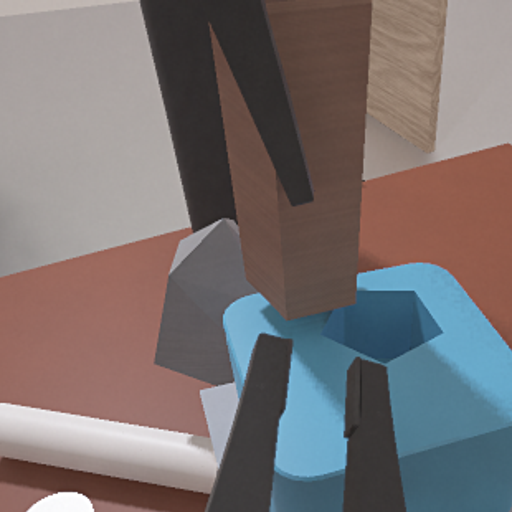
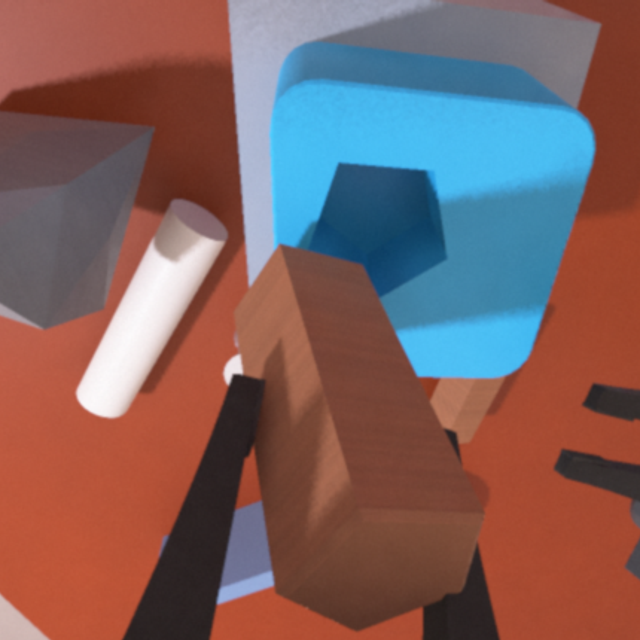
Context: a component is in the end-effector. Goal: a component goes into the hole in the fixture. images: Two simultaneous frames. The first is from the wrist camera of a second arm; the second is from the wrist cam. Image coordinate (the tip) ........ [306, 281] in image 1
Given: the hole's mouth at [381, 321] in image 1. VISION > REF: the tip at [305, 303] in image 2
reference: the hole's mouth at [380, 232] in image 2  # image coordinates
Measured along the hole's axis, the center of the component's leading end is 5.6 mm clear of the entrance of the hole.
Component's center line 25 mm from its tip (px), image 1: [303, 212]
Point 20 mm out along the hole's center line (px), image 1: [383, 262]
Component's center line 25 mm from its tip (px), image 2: [323, 362]
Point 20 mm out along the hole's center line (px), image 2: [389, 270]
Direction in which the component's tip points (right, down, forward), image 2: [-0.28, -0.69, 0.67]
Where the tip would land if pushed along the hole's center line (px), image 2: [305, 292]
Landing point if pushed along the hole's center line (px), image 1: [307, 297]
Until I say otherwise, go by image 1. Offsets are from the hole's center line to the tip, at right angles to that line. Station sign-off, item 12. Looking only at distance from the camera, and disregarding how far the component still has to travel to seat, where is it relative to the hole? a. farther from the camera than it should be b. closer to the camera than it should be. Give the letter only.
a
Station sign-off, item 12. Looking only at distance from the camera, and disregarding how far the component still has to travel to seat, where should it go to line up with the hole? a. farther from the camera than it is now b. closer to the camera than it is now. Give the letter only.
b
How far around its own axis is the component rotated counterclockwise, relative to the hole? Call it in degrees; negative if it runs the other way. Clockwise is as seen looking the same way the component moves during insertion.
-16
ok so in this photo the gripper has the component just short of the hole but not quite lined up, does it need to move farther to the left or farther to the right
farther to the right
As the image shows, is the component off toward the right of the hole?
No
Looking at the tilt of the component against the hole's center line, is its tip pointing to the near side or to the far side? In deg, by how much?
9° to the far side
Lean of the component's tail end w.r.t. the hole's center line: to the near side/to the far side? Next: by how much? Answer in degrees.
9° to the near side
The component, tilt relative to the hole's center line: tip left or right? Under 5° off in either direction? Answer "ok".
ok
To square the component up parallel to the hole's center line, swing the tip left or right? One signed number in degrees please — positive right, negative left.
2
